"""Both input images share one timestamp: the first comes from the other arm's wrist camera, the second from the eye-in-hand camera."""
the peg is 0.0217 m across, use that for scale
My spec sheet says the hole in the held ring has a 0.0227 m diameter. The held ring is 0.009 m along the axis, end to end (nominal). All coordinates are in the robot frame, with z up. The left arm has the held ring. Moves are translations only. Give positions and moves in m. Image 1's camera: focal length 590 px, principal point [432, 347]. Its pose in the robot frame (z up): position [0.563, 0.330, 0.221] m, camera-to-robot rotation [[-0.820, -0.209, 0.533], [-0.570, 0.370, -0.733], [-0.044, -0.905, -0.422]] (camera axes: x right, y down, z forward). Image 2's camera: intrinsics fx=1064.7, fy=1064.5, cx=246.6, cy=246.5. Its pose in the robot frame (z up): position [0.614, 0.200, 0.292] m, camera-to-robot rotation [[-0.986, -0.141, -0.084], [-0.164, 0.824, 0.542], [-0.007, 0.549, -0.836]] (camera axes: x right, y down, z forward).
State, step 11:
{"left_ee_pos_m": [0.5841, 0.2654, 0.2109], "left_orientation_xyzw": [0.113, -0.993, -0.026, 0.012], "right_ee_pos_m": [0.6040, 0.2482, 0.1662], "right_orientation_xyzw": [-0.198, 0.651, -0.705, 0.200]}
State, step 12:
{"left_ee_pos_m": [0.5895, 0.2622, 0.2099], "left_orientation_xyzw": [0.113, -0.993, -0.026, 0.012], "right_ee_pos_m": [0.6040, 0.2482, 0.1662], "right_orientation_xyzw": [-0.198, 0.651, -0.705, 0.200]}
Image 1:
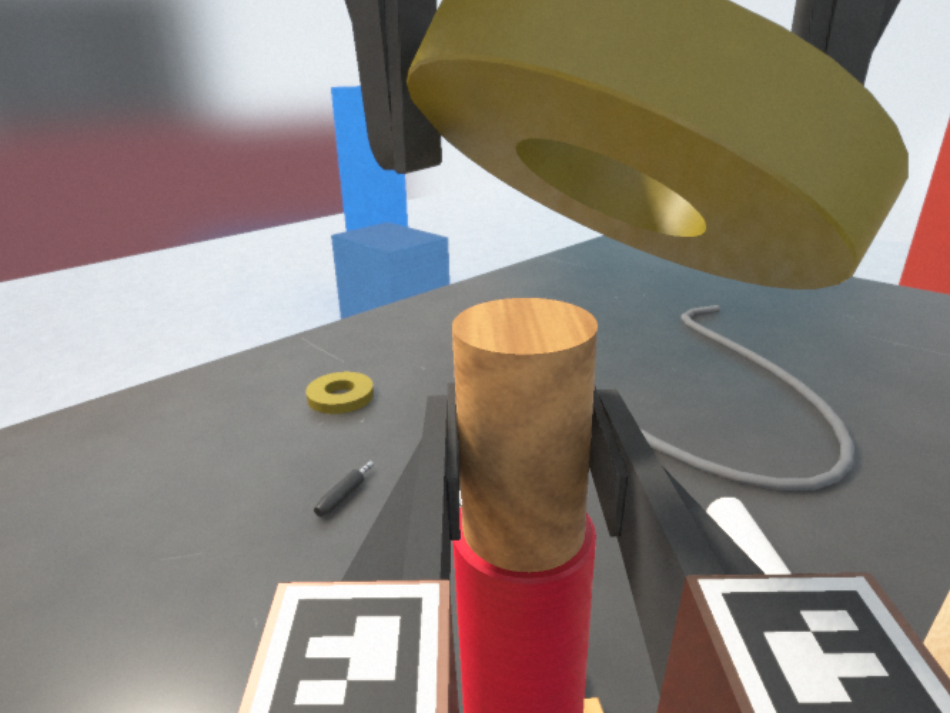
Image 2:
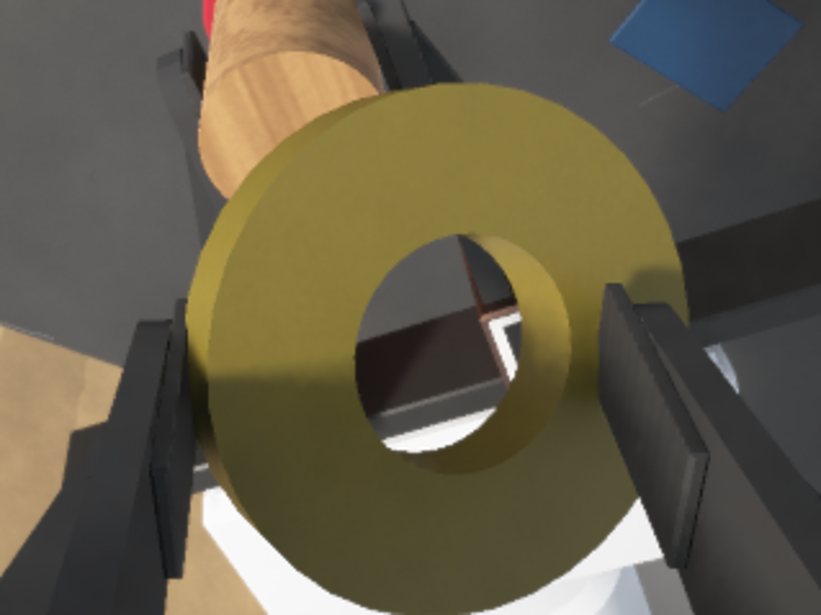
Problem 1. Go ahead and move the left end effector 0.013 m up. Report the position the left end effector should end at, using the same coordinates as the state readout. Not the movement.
[0.5895, 0.2622, 0.2229]
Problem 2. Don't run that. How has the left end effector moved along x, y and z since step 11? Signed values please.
[0.0054, -0.0032, -0.0010]
